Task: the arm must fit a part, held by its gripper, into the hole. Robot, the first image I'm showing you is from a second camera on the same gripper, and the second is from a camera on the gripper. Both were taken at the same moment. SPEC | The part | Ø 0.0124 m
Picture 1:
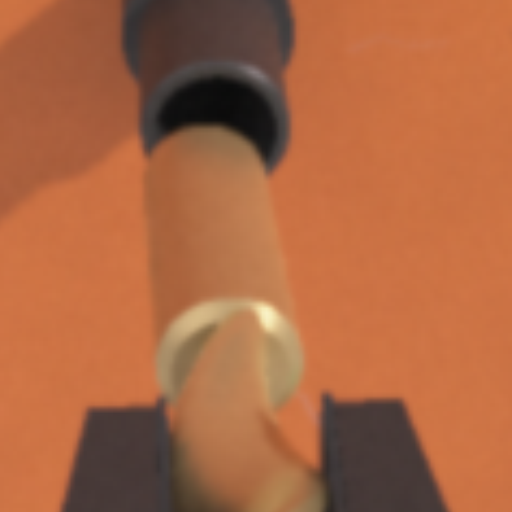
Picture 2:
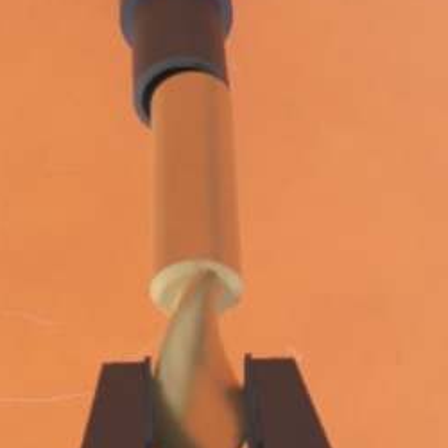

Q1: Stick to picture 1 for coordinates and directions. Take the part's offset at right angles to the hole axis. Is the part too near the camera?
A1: No
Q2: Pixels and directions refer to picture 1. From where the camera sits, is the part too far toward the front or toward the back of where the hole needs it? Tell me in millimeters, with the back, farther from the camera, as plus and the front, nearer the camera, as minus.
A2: +3.0 mm
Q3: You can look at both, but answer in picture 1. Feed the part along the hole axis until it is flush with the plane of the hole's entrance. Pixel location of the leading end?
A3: [201, 160]
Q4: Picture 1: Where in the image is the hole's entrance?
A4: [215, 132]
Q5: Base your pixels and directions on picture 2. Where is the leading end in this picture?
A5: [191, 98]
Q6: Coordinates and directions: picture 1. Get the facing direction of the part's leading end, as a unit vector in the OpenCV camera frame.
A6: [-0.03, -0.48, 0.88]
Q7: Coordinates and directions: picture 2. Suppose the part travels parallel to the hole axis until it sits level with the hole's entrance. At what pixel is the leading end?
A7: [190, 83]
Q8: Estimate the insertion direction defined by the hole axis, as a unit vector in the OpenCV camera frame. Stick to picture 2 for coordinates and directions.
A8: [-0.02, -0.72, 0.69]
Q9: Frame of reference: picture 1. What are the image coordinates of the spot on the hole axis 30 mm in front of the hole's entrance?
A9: [228, 289]
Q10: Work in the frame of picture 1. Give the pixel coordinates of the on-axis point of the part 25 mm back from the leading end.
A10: [219, 292]
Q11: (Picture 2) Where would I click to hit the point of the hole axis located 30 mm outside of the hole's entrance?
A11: [189, 228]
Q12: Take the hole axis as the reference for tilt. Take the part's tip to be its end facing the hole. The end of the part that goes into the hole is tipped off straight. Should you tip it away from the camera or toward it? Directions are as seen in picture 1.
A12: toward
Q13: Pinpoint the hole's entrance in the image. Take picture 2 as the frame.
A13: [181, 100]
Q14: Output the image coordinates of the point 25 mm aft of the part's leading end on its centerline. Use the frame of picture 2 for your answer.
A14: [194, 217]
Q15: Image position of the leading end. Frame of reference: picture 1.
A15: [203, 179]
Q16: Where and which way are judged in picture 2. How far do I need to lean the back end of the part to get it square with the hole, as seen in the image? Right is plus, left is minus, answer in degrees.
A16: 2°
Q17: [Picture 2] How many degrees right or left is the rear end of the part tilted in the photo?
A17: 2° left.
